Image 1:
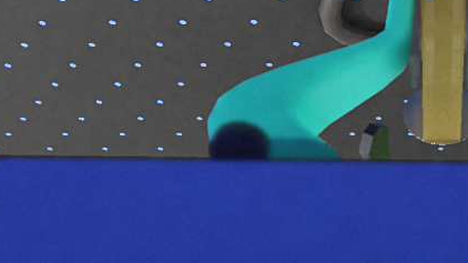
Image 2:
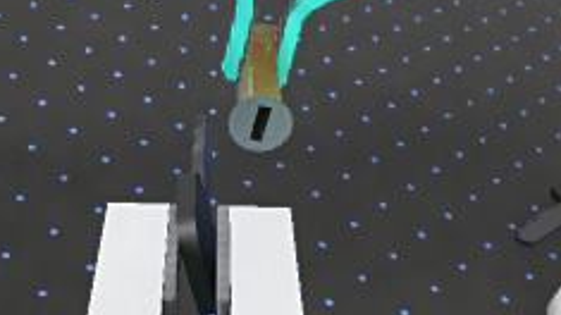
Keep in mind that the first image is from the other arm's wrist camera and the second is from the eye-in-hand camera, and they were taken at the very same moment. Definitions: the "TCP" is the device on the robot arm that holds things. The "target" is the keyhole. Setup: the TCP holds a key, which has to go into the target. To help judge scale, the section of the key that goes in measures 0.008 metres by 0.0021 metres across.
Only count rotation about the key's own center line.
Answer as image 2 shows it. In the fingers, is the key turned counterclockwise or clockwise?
counterclockwise

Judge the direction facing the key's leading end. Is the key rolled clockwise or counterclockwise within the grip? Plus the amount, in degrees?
14° clockwise

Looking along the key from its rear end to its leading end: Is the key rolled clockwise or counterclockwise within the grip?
counterclockwise

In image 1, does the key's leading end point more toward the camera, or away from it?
toward

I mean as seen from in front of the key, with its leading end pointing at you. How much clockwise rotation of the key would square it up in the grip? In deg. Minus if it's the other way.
-14
